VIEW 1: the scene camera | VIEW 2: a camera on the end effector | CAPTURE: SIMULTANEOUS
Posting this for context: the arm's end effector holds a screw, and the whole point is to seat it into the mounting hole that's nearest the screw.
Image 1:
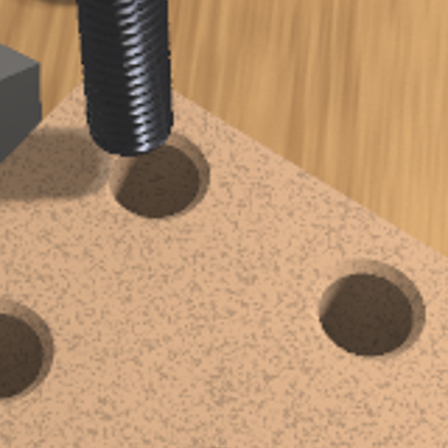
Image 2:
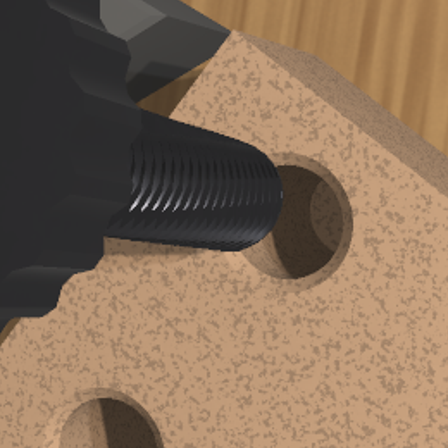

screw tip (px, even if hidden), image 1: (130, 126)
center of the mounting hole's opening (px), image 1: (154, 174)
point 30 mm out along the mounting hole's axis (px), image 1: (161, 77)
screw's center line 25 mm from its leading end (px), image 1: (123, 30)
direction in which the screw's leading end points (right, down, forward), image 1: [0.04, 0.67, 0.74]
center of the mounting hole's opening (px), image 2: (283, 222)
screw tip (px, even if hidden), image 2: (233, 196)
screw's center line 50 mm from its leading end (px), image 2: (59, 159)
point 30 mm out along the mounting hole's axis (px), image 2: (218, 232)
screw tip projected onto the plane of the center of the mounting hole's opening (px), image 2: (253, 194)
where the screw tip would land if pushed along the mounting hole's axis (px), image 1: (129, 156)
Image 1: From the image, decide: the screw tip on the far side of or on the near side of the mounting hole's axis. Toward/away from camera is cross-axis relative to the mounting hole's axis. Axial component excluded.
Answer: far side
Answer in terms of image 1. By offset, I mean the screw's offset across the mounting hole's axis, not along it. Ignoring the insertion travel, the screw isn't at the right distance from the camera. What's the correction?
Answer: Bring it closer to the camera.
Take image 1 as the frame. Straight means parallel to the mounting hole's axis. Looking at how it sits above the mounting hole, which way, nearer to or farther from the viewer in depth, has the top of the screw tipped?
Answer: Away from the viewer
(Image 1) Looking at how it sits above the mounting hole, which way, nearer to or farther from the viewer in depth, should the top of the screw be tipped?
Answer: Toward the viewer
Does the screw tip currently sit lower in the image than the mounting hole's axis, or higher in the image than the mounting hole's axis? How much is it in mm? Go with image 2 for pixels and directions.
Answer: higher, 4.6 mm
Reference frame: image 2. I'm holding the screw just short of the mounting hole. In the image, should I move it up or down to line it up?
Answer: down
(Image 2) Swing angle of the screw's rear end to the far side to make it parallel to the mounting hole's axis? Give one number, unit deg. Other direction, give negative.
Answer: -3
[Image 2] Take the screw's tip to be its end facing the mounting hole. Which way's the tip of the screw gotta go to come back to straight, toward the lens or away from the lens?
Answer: Away
